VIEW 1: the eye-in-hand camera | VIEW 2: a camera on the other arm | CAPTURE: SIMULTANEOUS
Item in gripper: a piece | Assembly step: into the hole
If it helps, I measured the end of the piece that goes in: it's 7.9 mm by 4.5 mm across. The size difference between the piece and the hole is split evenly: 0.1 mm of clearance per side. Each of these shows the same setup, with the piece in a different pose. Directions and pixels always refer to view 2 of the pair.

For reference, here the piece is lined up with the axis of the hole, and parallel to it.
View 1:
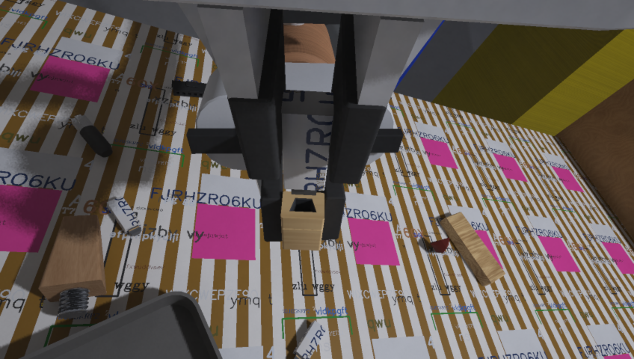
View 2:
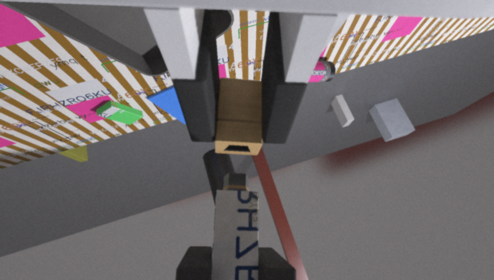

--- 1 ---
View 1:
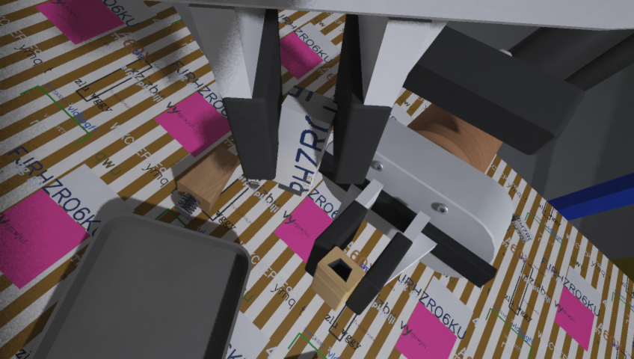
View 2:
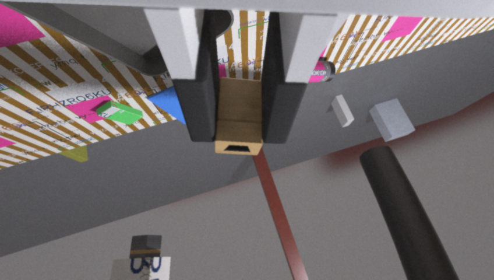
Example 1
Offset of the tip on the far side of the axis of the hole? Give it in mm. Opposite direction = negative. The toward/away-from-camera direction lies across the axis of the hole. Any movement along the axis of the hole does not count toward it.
6
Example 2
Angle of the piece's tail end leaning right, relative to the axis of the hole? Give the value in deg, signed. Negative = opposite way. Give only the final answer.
3
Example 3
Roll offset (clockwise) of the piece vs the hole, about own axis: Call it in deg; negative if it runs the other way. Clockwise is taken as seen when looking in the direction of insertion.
-26
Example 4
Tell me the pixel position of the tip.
(145, 235)
